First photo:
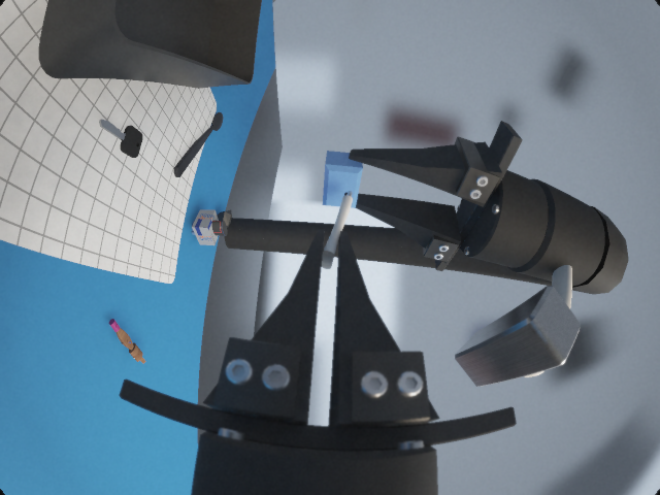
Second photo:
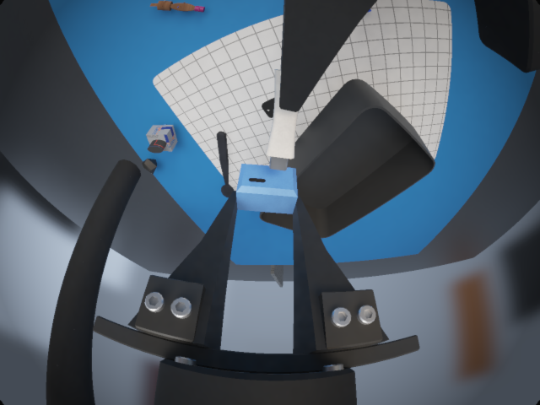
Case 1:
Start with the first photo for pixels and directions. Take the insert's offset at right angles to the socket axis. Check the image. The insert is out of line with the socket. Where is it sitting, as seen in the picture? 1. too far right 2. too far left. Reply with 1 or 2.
1
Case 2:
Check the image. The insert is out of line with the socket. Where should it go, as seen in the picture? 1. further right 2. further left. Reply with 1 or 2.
2
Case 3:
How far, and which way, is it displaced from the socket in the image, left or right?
1.5 mm right
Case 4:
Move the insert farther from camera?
Yes
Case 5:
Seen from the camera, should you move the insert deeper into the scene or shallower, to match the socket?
Deeper
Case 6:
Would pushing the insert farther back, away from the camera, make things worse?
No
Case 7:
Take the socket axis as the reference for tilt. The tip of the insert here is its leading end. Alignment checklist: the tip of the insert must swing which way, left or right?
left
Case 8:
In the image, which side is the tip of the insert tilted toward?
Right
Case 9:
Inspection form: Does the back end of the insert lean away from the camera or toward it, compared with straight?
The back end leans 2.0° toward the camera.
